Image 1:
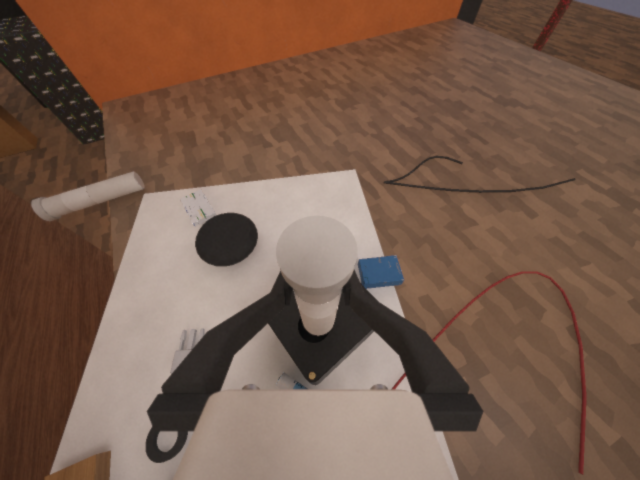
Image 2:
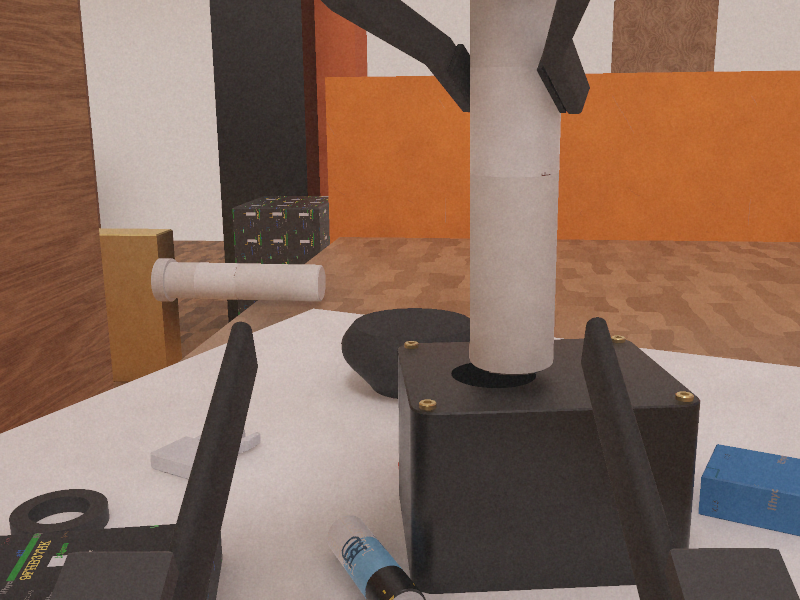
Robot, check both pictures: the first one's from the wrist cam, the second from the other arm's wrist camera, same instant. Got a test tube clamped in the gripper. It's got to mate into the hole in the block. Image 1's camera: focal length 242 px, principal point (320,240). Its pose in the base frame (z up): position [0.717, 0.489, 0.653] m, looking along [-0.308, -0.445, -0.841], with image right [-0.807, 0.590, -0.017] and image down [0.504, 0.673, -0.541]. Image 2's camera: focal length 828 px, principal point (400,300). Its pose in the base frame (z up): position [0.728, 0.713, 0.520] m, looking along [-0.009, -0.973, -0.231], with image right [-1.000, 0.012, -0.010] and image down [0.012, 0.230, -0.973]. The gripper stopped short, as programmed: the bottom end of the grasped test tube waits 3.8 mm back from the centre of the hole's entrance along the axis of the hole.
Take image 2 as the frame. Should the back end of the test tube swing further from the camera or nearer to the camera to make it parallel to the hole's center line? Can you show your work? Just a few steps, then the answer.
If it were straight, the test tube would be seen about 72° from end-on
It's seen about 70° from end-on
Its back end leans 72 - 70 = 2° nearer to the camera, so its tip points further from the camera
Answer: further
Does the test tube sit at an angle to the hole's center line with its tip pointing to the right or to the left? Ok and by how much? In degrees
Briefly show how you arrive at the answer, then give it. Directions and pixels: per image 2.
Tip at (511,361)
50 mm back along its center line: (513,219)
If it were straight, that would be at (514,218)
The difference has a component of 1.0 px to the left
At about 3.04 px/mm, that's 1.0 / 3.04 = 0.3 mm
Its back end leans asin(0.3 / 50) = 0° that way
Answer: 0°
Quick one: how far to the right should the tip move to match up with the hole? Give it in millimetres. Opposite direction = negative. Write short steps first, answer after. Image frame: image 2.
Tip at (511,361), hole at (493,374)
Gap along the axis ≈ 3.8 mm
Pushed straight in, it lands at (510,372)
Its miss has a component of 17.5 px to the right
Scale that way ≈ 2.9 px/mm
Offset = 17.5 / 2.9 = 6.0 mm
Answer: -6.0
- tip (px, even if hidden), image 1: (318,318)
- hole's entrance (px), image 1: (314,325)
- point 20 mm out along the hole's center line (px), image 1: (313,319)
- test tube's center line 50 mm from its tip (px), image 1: (318,303)
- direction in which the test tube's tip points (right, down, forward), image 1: [0.00, 0.50, 0.86]
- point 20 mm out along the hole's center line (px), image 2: (494,318)
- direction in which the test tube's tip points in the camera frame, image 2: [0.02, 0.96, 0.28]
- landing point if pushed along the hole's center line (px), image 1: (318,319)
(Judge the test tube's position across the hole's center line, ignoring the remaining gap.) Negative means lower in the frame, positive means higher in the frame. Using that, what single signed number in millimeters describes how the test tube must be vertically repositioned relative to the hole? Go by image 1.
-5.2 mm
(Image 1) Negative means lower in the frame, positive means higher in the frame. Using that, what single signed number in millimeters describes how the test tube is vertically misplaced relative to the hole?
+5.2 mm
